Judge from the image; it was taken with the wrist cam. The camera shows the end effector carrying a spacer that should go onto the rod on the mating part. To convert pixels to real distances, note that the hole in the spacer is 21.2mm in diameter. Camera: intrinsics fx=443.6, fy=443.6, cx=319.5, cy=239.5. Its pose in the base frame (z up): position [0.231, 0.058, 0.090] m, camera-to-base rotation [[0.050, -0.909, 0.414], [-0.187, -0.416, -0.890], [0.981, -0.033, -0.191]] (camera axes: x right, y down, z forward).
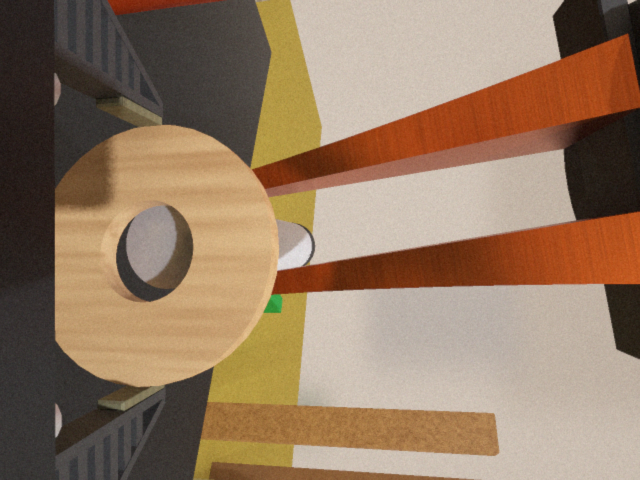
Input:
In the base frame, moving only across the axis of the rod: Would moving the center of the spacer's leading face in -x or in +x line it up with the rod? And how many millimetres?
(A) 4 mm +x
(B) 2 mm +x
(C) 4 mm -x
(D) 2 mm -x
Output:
B
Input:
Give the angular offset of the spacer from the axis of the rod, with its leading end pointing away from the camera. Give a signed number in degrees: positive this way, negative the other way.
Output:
-1.0
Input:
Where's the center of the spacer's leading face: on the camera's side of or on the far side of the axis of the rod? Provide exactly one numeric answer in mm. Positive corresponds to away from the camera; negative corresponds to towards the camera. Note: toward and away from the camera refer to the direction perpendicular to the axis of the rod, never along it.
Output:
-1
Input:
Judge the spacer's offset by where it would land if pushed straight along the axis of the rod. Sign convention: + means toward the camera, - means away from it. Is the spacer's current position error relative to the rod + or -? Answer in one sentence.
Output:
The error is +.
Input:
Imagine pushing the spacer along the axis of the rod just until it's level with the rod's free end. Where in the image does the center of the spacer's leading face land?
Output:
(171, 252)
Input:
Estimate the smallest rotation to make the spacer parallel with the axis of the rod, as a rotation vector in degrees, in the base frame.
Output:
[1, 0, 7]
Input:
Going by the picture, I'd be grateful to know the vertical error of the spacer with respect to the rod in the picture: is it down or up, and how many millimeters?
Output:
Down, 2 mm
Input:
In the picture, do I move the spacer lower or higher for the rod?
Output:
Move it higher in the picture.
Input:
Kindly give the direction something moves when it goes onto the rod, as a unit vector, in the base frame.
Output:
[0.40, -0.92, -0.01]
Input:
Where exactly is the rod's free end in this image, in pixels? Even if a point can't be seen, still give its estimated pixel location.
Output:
(166, 244)
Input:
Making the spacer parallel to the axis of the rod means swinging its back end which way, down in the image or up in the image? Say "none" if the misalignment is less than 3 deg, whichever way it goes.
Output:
Down
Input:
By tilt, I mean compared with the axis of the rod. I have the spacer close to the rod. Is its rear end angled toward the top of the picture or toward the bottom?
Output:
Top
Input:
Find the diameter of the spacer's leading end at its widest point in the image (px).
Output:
251
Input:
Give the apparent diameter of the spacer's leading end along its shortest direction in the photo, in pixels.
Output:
223
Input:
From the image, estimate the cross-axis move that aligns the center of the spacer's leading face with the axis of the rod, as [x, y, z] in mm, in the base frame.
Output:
[1.8, 0.8, -1.3]
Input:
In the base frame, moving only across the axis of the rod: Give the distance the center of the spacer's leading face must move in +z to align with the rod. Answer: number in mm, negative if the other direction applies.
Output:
-1
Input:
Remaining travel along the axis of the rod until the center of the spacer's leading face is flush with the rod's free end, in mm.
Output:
5 mm
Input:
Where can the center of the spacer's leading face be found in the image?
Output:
(159, 253)
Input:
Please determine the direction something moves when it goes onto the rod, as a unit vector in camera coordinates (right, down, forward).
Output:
[0.18, 0.02, 0.98]
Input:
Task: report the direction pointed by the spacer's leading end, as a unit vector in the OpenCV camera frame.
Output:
[0.20, 0.14, 0.97]
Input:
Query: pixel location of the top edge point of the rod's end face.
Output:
(166, 200)
